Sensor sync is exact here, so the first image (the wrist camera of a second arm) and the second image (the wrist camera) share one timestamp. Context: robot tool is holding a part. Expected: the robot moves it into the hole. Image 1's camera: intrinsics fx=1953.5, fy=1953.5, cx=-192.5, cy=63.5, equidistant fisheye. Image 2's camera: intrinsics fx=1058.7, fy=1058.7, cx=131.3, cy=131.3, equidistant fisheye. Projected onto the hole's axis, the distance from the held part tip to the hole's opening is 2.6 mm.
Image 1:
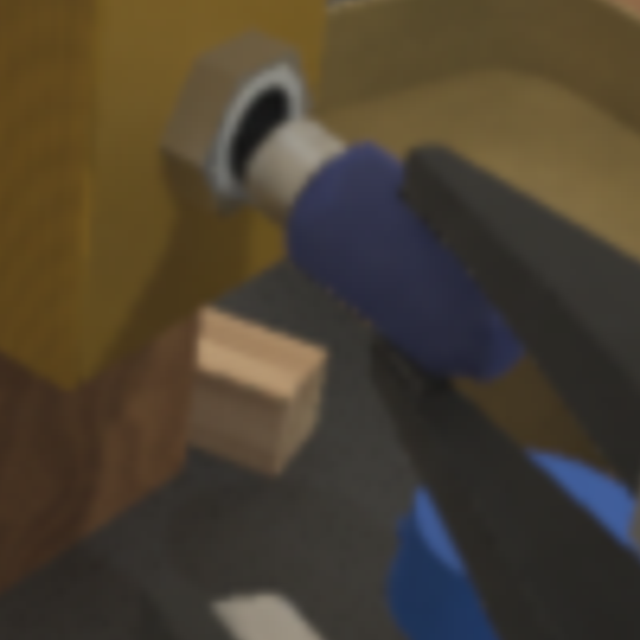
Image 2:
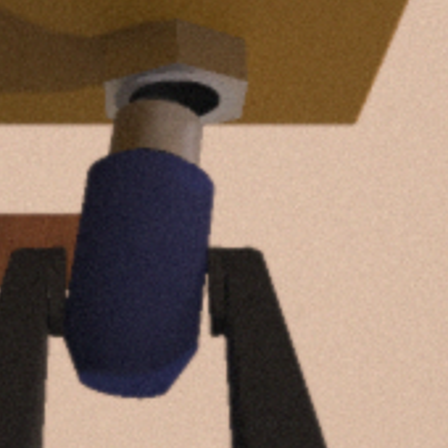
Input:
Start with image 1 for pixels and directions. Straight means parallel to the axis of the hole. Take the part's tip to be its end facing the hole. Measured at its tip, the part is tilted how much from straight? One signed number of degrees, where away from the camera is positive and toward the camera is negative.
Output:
+1.9°
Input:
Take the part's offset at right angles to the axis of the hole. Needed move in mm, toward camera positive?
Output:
1 mm
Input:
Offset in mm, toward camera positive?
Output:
-1 mm
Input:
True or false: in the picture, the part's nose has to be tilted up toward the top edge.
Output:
False
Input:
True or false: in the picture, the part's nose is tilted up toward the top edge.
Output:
True
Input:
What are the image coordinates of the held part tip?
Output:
(271,155)
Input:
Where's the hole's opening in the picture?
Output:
(259,133)
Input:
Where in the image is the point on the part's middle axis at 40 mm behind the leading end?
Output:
(465,302)
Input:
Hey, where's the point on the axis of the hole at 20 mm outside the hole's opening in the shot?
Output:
(367,184)
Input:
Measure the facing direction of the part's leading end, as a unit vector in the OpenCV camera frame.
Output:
[-0.55, -0.49, 0.67]
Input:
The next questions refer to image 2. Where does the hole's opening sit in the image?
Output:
(174,100)
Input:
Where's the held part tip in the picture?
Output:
(159,113)
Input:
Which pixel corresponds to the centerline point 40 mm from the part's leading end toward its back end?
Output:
(130,329)
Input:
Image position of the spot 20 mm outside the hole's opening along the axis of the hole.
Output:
(176,208)
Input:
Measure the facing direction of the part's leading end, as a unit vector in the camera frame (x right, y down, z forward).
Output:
[0.13, -0.84, 0.52]
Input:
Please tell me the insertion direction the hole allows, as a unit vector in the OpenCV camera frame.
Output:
[0.00, -0.91, 0.42]
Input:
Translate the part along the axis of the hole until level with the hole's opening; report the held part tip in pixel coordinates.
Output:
(159,100)
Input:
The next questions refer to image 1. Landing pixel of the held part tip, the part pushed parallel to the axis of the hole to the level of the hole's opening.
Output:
(257,149)
